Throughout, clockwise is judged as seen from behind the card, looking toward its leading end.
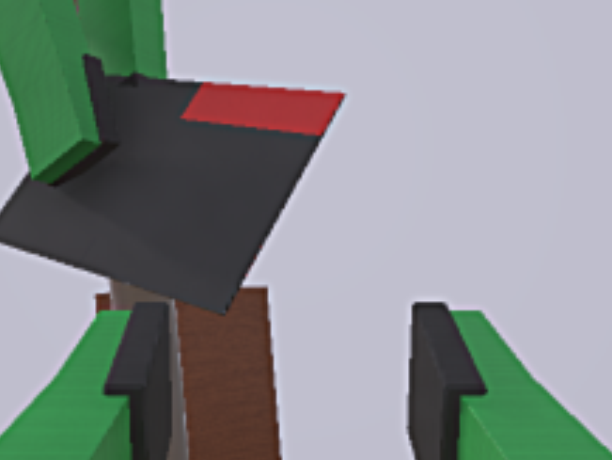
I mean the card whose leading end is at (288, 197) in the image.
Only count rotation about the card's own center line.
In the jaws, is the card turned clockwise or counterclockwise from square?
counterclockwise

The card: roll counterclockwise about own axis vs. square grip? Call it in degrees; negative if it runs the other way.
25
